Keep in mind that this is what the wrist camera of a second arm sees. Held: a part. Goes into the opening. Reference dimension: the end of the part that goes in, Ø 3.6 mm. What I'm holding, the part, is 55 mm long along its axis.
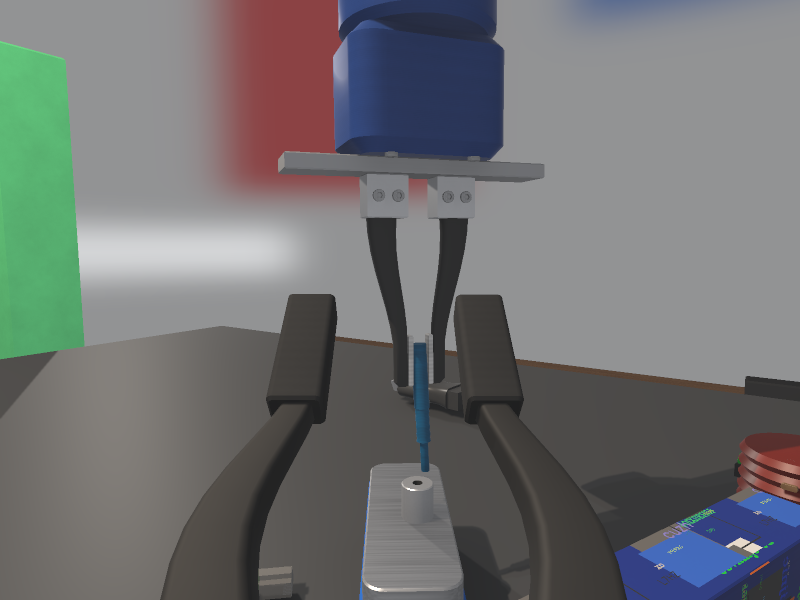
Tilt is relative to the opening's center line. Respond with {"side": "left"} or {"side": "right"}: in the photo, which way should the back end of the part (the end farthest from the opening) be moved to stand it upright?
{"side": "right"}
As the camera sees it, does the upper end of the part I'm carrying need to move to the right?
Yes
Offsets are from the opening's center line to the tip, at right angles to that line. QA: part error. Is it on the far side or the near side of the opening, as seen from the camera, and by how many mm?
Far side, 9.8 mm
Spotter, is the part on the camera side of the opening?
No
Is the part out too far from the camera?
Yes
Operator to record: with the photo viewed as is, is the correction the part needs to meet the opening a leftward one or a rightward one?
Leftward
